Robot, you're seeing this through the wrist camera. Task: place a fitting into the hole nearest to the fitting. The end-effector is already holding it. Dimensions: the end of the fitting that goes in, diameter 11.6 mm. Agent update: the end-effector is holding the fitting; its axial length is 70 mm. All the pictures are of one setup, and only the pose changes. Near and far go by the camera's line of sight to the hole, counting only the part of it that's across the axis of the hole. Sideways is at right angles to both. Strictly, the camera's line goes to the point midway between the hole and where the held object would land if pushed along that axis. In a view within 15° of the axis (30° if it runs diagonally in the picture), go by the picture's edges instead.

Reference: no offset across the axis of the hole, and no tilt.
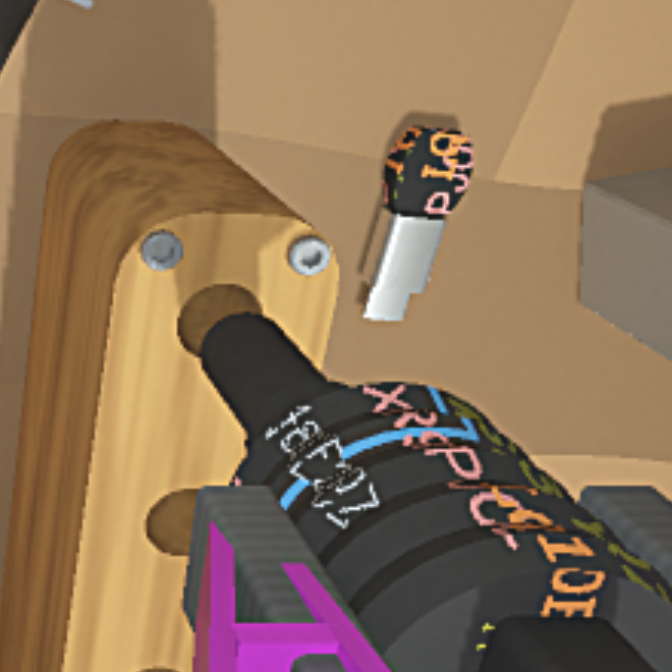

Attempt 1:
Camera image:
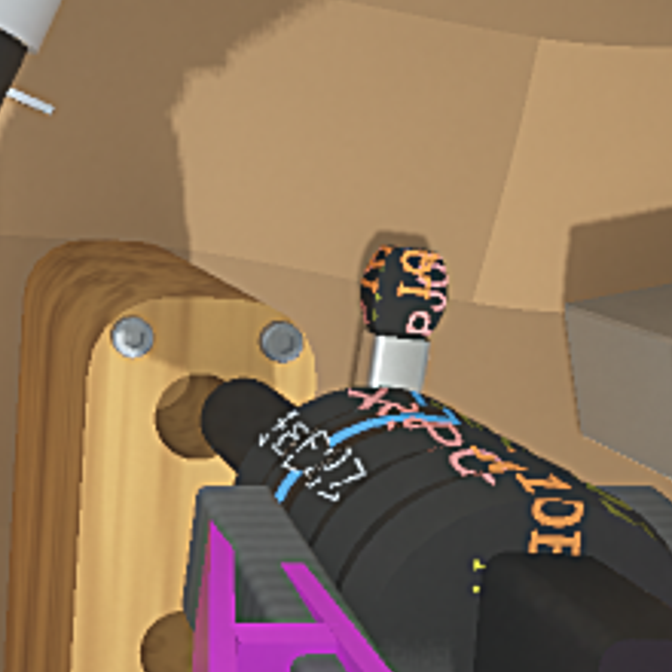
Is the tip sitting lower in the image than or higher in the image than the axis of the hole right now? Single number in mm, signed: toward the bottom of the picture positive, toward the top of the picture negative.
0

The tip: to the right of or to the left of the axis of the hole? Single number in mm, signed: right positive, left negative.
+5
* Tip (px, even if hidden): (241,418)
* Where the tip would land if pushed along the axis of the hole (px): (237,414)

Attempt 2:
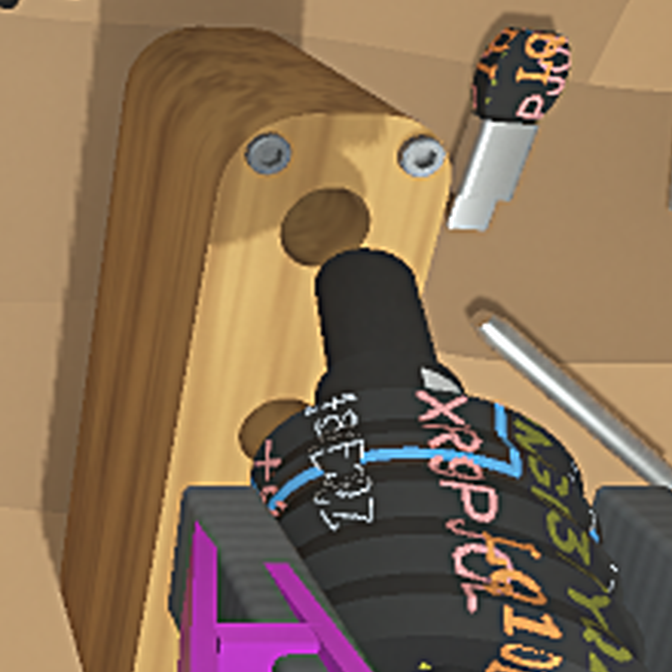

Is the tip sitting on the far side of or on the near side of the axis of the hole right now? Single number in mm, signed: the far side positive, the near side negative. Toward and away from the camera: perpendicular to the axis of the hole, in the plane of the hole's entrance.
+2

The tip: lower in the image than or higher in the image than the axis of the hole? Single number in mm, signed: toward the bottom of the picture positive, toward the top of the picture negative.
+2
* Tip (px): (363,281)
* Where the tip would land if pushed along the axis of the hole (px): (325,244)

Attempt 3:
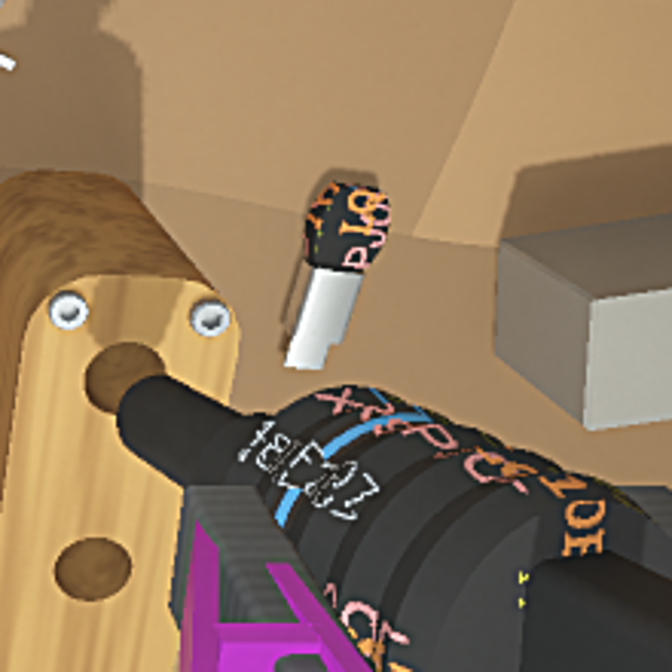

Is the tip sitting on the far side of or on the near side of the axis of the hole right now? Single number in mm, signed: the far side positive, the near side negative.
-1

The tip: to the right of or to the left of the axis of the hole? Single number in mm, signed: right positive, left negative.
+1
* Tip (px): (152,415)
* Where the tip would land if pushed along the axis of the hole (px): (127,369)

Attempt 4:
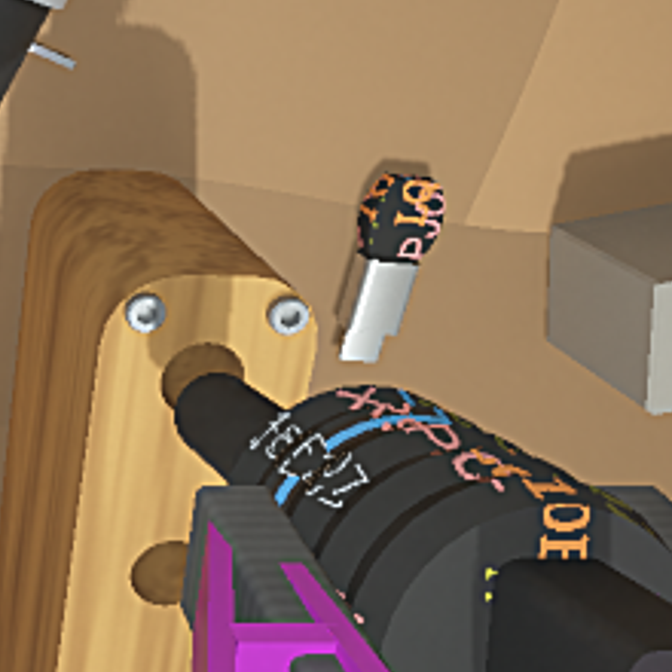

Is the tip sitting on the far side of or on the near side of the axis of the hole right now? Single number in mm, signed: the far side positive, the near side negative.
-1

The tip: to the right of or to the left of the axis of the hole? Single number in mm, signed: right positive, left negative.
-1
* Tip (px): (213,412)
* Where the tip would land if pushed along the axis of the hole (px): (189,378)

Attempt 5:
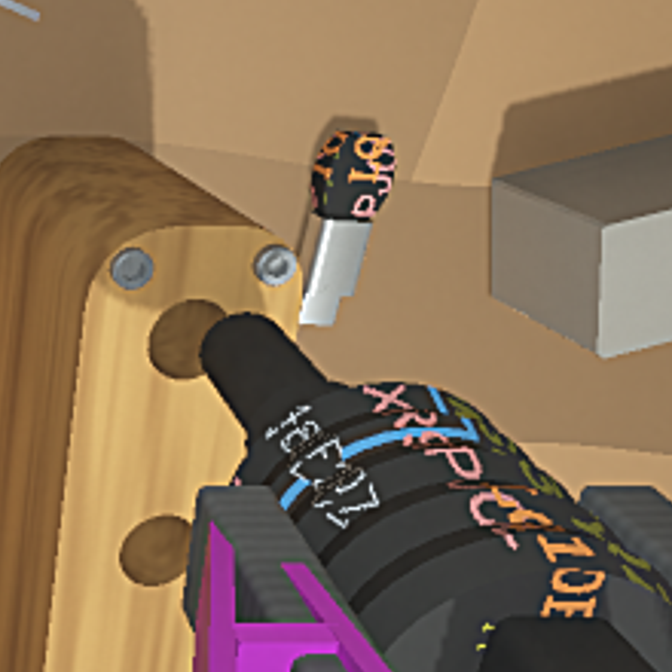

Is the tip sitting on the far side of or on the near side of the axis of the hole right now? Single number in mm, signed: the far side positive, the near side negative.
+4

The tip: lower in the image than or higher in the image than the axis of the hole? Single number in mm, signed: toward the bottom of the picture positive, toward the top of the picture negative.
-4
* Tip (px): (240,348)
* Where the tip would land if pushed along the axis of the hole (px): (228,338)

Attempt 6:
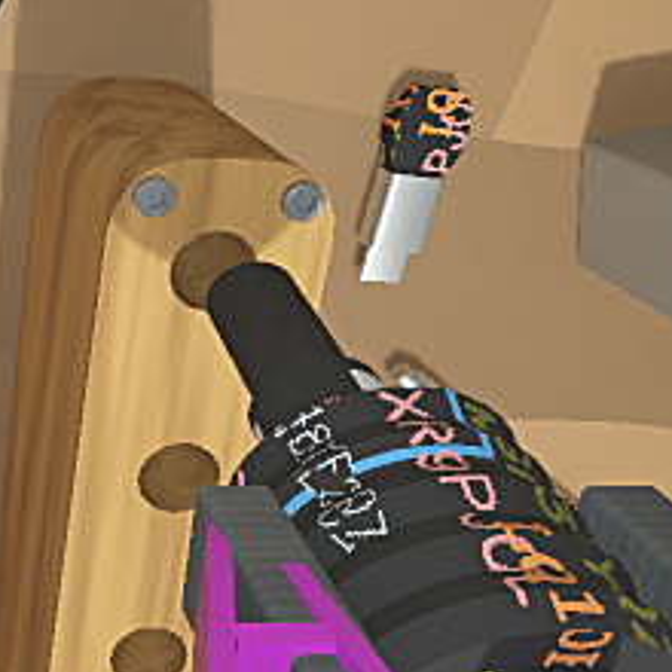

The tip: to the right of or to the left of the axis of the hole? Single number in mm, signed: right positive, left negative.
+1
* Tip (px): (248,294)
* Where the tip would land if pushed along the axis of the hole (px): (224,268)

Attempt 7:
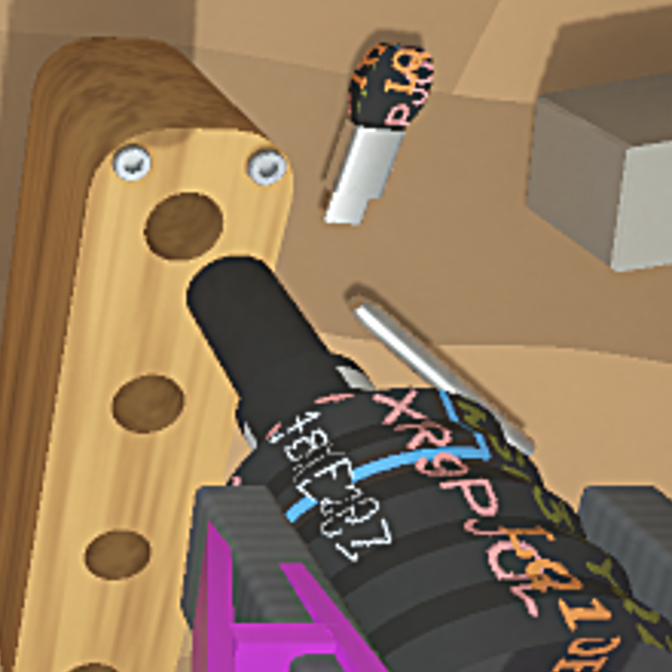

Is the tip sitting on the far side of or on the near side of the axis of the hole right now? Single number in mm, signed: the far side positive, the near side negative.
-5
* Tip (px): (227,287)
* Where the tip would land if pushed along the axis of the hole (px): (168,201)
